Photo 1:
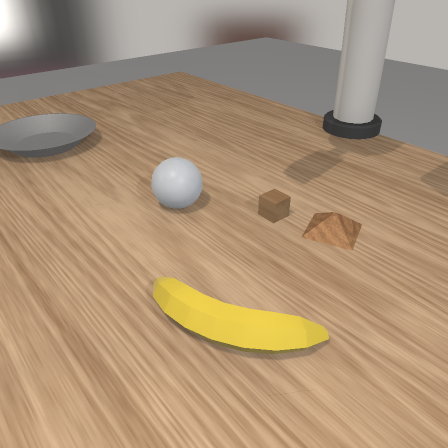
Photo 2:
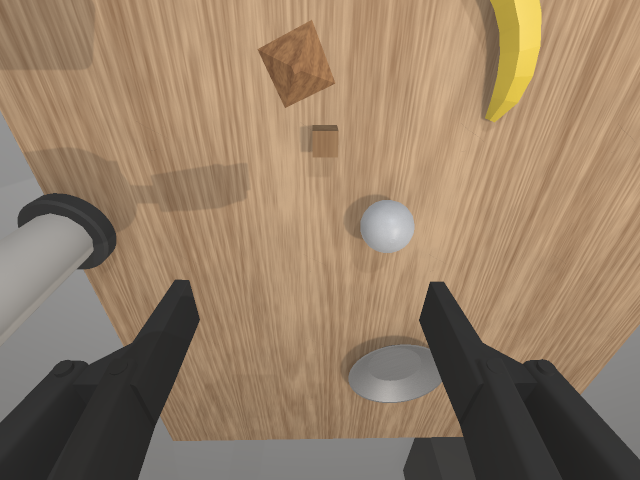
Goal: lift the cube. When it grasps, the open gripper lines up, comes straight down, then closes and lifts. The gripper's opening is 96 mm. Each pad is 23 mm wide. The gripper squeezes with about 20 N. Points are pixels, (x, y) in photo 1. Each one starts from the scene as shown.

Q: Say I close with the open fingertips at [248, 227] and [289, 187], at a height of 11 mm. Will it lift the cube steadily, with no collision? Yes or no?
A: Yes

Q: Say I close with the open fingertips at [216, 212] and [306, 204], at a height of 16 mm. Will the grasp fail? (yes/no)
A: no

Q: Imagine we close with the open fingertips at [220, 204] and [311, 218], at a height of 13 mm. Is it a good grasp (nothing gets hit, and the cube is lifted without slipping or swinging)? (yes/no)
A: no

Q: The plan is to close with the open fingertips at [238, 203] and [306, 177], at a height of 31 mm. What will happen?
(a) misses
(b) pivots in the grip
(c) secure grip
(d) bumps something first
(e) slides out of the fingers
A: a

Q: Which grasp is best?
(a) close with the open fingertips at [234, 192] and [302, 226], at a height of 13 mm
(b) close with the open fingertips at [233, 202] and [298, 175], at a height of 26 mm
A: (a)

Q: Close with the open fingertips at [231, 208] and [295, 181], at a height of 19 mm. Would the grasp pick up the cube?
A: Yes
